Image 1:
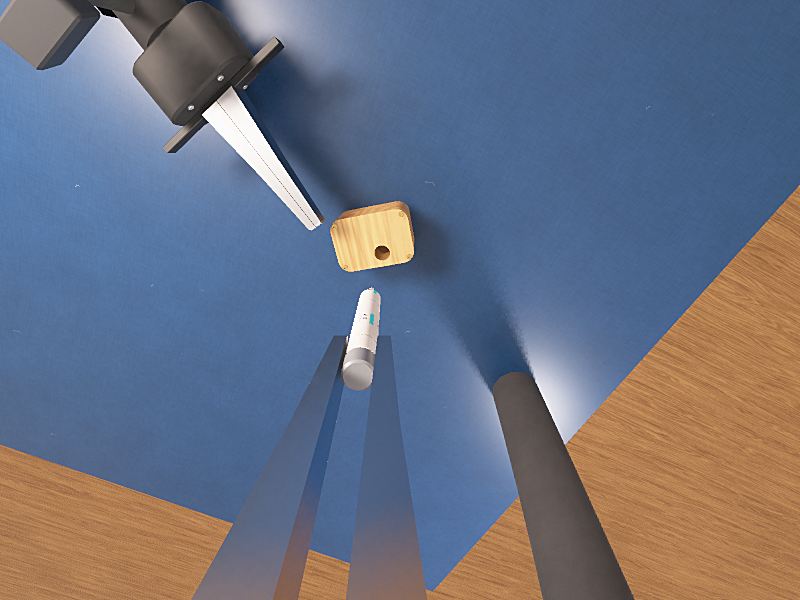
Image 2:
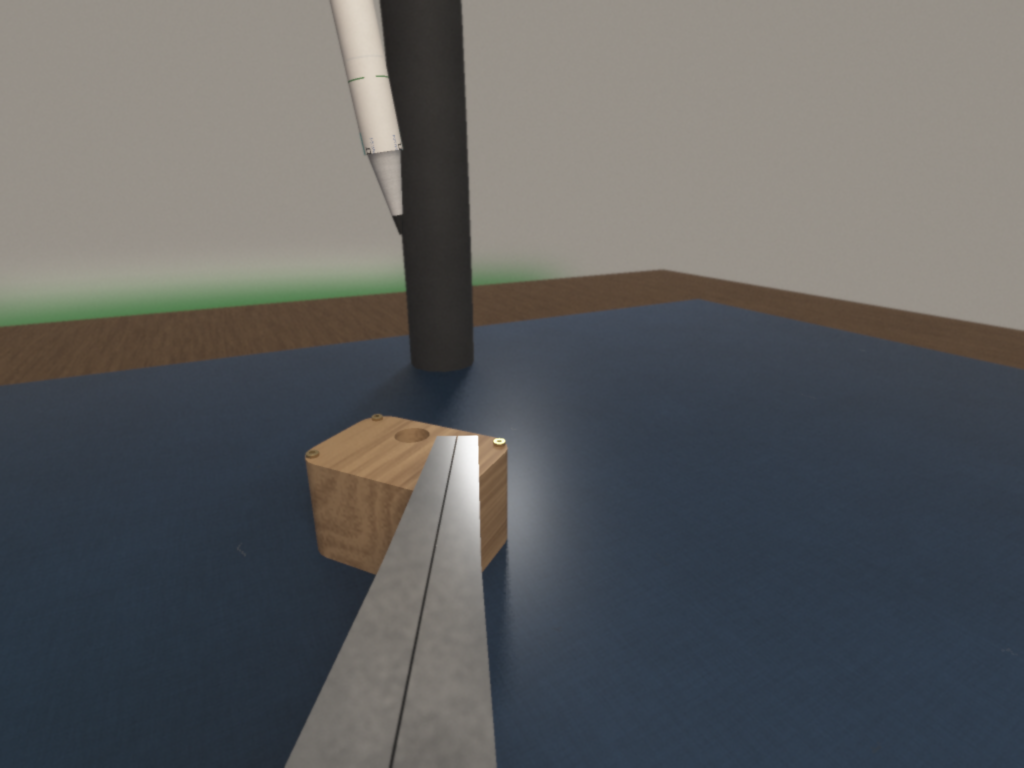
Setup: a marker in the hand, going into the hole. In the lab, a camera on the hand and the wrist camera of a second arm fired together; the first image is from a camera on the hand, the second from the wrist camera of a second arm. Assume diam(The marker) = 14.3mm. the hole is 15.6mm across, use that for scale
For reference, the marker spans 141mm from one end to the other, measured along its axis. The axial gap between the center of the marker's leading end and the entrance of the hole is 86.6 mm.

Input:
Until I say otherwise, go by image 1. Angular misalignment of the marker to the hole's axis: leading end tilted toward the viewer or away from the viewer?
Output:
away
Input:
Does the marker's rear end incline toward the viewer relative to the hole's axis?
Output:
yes
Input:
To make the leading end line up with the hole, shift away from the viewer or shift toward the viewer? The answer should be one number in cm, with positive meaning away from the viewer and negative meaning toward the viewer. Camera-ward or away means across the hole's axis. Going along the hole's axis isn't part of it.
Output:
-0.1
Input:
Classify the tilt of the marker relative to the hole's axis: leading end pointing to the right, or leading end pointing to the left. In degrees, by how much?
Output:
left, 2.1°
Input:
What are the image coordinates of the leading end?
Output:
[371, 287]
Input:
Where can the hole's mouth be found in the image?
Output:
[382, 253]
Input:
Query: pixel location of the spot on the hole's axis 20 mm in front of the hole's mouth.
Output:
[380, 259]
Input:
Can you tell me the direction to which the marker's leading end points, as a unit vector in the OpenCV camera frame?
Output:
[-0.03, -0.29, 0.96]
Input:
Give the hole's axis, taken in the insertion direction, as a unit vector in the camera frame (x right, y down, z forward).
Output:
[0.05, -0.41, 0.91]
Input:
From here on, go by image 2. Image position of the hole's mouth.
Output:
[412, 435]
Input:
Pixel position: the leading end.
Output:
[401, 234]
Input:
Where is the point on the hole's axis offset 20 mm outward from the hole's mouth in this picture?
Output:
[409, 393]
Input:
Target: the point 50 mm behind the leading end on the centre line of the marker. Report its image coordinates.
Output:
[371, 92]
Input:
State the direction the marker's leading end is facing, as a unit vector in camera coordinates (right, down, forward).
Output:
[0.14, 0.91, 0.39]
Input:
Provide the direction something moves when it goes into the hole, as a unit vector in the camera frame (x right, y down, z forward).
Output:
[0.00, 0.94, 0.34]
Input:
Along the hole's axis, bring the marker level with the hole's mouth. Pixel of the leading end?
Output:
[414, 434]
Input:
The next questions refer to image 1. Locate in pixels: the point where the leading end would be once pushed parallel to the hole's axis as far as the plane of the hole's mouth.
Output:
[382, 254]
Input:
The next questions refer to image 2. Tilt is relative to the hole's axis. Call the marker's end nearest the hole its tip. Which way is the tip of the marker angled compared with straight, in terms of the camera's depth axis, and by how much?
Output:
Away from the camera, 1.7°
